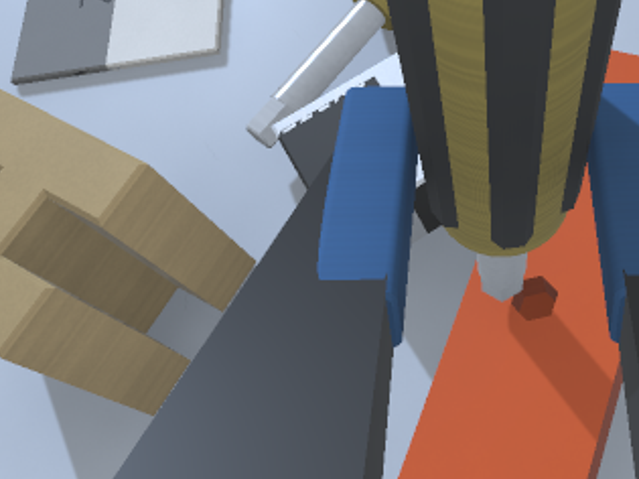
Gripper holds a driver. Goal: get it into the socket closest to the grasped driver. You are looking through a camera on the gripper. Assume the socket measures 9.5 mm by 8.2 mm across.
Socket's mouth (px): (534, 298)
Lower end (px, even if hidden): (501, 279)
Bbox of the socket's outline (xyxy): [511, 276, 557, 320]
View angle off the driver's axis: 16°
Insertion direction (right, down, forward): [0.12, 0.47, 0.88]
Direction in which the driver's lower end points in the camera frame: [-0.01, 0.43, 0.90]
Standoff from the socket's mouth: 3.5 mm
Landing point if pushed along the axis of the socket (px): (504, 285)
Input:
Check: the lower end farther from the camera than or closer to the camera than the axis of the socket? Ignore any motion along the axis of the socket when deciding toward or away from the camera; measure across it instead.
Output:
Farther
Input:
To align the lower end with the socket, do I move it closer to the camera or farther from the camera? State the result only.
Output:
Closer
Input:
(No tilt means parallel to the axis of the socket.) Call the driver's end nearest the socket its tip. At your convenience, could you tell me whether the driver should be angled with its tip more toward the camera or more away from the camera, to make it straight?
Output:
Toward
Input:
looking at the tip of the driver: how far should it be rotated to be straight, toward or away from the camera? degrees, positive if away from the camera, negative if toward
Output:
-5°
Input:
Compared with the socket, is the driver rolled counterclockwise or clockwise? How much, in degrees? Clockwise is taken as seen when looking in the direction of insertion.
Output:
Counterclockwise, 19°
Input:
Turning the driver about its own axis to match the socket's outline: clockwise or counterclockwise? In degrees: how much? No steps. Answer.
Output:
Clockwise, 19°
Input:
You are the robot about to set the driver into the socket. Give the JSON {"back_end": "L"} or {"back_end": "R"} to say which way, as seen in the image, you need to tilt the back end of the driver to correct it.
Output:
{"back_end": "L"}
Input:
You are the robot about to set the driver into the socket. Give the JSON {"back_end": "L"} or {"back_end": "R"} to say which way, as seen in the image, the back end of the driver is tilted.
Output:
{"back_end": "R"}
